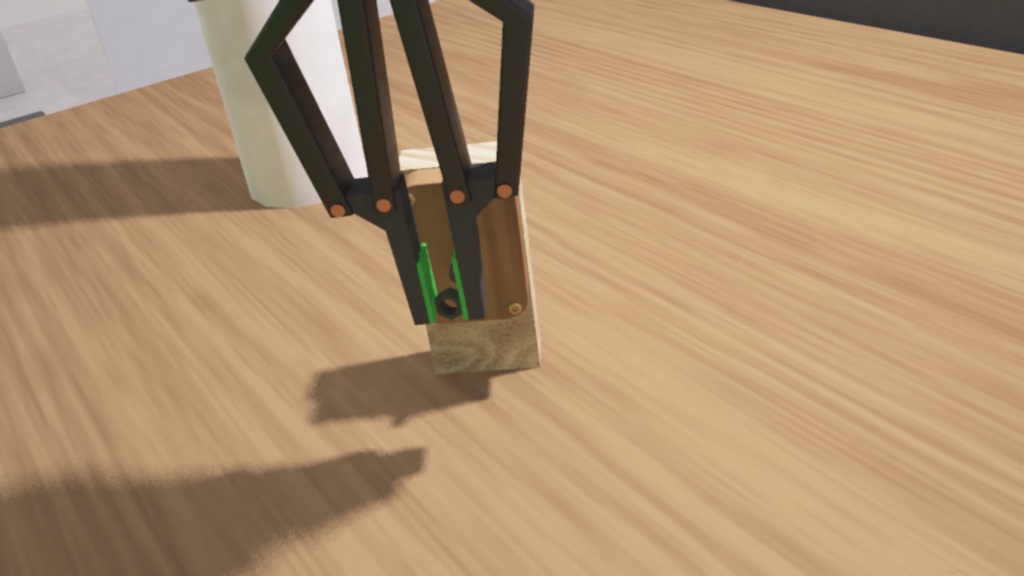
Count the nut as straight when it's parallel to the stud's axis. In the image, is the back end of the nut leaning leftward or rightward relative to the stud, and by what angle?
Leftward, 12°
